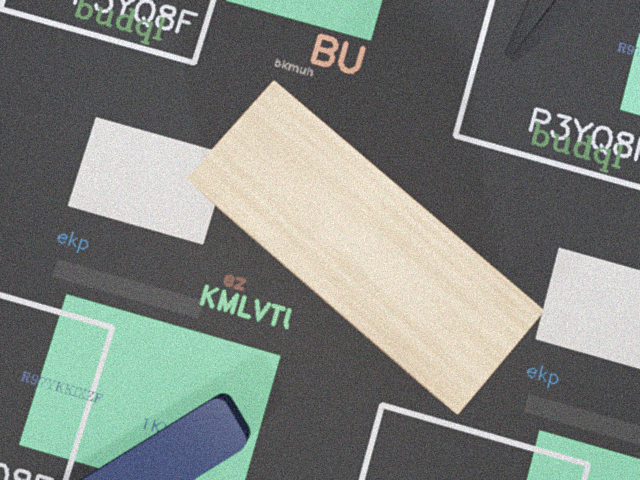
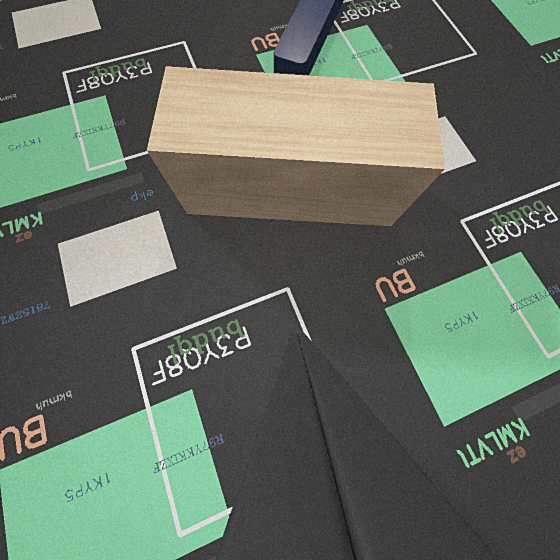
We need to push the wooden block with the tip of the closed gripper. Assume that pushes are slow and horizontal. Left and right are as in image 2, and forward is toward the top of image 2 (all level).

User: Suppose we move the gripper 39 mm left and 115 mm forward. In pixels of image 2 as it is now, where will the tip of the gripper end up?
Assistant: (221, 121)

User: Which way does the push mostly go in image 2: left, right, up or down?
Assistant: up

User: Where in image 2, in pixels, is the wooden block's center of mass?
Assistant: (294, 157)

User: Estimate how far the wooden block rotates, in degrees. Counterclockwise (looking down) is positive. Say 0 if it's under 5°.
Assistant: -31

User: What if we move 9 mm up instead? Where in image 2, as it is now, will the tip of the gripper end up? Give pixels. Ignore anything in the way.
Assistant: (298, 338)

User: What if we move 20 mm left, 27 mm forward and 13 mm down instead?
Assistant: (253, 284)
